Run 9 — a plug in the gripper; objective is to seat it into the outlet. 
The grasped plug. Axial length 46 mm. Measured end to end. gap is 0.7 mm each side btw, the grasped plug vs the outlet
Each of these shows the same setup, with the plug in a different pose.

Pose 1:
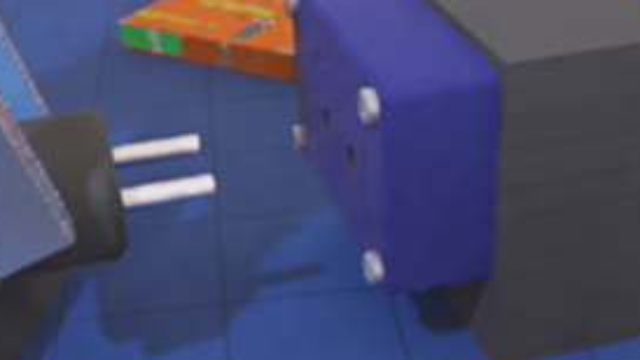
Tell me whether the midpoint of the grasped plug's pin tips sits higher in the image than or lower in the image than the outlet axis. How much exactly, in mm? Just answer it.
0 mm

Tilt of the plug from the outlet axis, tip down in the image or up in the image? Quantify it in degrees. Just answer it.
0 degrees

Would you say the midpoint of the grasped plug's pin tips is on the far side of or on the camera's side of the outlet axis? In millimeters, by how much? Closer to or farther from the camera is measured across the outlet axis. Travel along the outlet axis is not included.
0 mm
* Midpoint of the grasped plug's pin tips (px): (206, 163)

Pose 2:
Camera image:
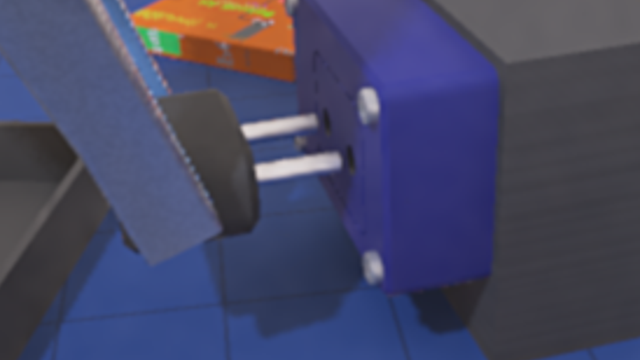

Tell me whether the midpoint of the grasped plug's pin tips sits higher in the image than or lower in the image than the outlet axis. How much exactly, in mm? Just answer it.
0 mm

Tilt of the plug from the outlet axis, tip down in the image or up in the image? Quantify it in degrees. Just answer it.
0 degrees

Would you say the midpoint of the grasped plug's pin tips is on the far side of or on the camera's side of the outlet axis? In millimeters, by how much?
0 mm
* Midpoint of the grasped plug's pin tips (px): (328, 142)

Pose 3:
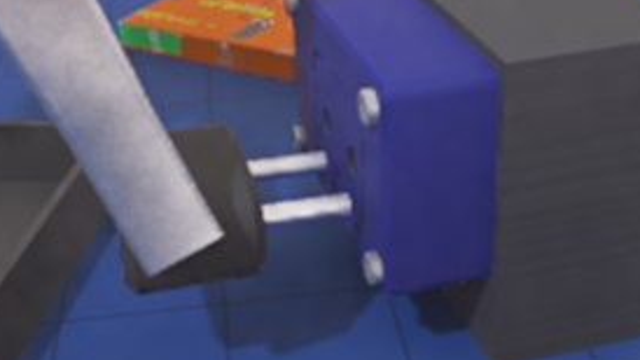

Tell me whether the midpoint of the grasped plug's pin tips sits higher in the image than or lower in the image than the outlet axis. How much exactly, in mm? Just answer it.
9 mm lower

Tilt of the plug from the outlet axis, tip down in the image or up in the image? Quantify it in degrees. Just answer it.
1 degree down

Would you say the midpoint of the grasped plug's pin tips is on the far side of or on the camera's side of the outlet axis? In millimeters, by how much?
6 mm to the camera's side
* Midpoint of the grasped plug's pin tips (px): (337, 181)

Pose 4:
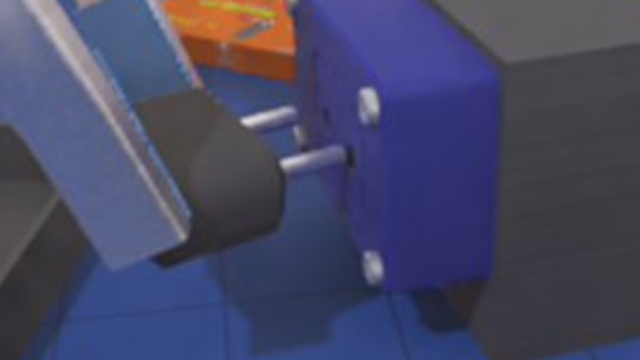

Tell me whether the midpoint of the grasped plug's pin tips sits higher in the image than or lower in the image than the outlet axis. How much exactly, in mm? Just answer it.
2 mm higher

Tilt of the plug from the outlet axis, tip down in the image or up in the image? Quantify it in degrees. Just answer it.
5 degrees up

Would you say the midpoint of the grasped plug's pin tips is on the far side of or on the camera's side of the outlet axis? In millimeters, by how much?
1 mm to the far side
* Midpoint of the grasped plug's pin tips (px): (317, 134)

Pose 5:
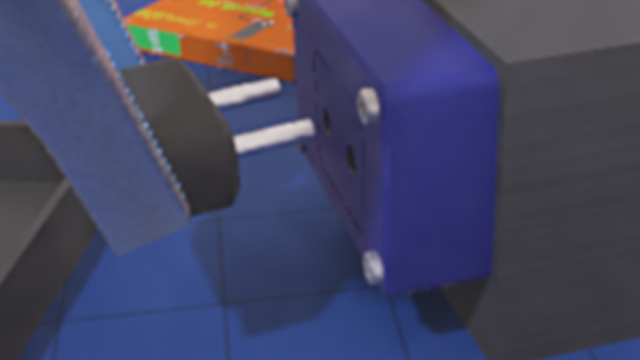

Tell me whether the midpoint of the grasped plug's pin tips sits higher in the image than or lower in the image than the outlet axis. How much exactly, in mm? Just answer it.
8 mm higher

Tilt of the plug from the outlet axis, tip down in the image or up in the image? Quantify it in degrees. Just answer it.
4 degrees up

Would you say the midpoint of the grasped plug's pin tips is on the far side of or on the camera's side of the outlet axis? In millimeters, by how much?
1 mm to the far side
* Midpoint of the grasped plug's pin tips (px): (295, 107)

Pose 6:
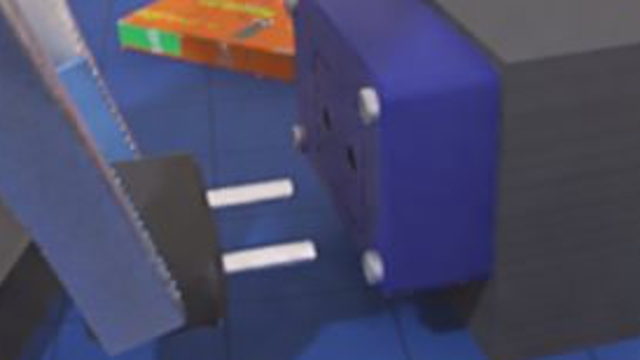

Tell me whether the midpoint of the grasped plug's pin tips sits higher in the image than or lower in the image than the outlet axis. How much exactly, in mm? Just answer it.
15 mm lower

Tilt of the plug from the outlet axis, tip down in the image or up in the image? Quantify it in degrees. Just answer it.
1 degree down

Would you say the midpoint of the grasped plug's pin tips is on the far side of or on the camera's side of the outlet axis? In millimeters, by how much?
6 mm to the camera's side
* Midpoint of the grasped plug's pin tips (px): (302, 219)
